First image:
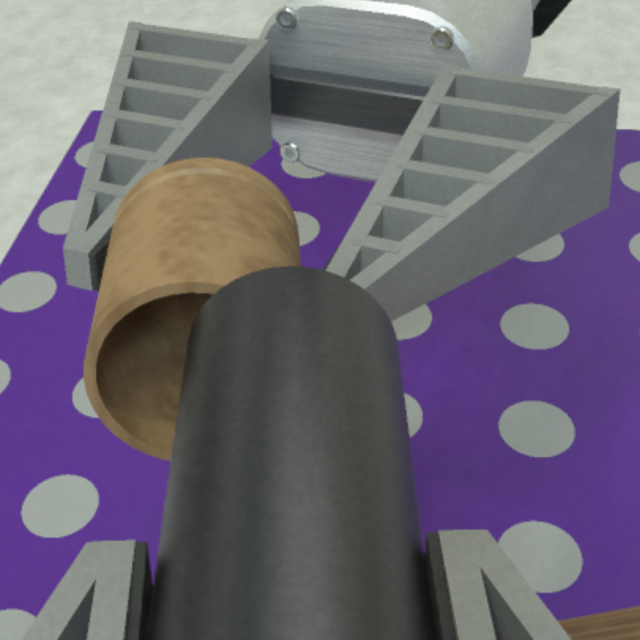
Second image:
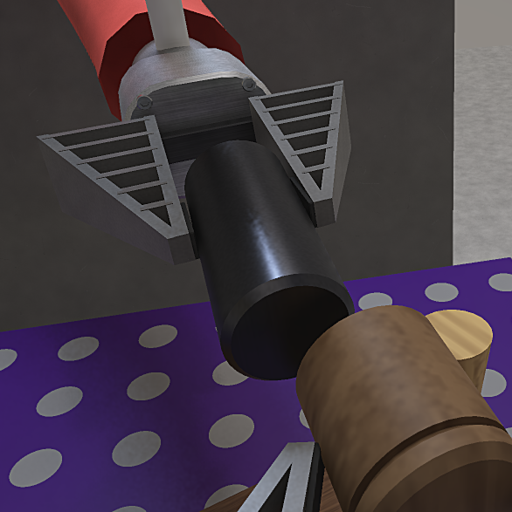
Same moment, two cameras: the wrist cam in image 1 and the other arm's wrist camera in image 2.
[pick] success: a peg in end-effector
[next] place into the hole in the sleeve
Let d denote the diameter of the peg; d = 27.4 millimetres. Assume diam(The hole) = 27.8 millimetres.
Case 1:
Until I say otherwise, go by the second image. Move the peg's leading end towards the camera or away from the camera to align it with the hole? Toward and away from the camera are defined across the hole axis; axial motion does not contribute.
away
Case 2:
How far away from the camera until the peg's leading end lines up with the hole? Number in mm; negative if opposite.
+12.0
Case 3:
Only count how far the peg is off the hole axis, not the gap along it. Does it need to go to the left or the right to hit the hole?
right
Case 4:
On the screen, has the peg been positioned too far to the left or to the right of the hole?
It has been positioned too far to the left.
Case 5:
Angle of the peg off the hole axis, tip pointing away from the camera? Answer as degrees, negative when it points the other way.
-1
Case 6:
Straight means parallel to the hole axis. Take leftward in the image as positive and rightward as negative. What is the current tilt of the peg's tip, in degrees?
2°
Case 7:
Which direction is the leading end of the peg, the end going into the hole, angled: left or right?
left
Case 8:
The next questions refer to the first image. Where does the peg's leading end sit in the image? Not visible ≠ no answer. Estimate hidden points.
(292, 347)
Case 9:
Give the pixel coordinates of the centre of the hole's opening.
(195, 376)
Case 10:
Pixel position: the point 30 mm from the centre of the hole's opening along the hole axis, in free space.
(183, 543)
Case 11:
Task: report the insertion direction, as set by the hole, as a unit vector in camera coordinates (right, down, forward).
[-0.01, -0.40, 0.92]
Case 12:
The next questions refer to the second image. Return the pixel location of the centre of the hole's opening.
(369, 365)
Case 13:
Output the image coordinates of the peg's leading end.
(292, 334)
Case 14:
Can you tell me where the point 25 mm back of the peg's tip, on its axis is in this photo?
(266, 264)
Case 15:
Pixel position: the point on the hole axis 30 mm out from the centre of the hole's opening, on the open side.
(323, 282)
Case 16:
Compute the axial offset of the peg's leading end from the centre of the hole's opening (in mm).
6.3
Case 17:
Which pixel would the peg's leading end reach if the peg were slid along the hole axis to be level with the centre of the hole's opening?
(301, 355)
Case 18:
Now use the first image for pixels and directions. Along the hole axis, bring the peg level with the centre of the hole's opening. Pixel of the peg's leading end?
(291, 318)
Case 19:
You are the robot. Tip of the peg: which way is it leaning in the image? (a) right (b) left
a
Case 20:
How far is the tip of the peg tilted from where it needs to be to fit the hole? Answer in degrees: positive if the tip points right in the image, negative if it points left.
+2°
